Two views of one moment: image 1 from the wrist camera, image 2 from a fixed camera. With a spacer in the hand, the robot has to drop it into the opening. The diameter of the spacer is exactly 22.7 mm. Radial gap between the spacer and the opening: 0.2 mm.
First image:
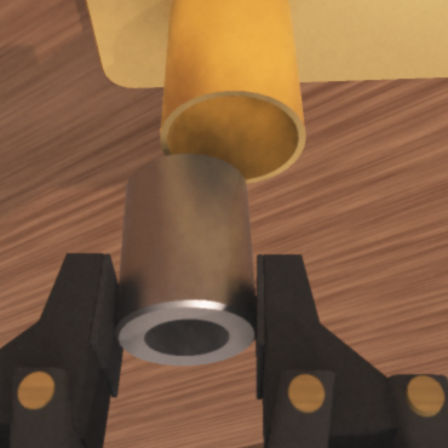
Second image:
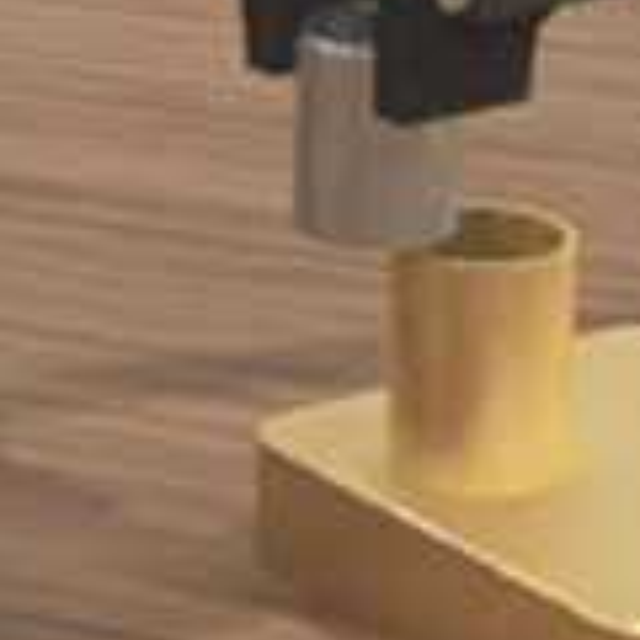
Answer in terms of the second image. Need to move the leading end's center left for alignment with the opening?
No
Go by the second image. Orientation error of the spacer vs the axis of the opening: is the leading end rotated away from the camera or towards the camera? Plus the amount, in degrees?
Away, 1°
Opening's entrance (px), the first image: [233, 141]
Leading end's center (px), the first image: [186, 191]
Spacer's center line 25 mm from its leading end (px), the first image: [187, 318]
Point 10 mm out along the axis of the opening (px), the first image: [234, 187]
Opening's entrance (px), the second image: [483, 235]
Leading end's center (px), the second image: [373, 221]
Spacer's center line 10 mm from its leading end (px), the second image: [376, 153]
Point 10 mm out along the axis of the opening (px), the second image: [484, 166]
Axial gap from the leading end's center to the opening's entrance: 1.8 mm
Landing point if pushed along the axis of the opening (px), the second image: [373, 233]
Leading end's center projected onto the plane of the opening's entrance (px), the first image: [187, 184]
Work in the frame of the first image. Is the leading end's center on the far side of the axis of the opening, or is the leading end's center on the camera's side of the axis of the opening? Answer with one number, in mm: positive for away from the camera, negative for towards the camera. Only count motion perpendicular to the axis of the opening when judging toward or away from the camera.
12.7
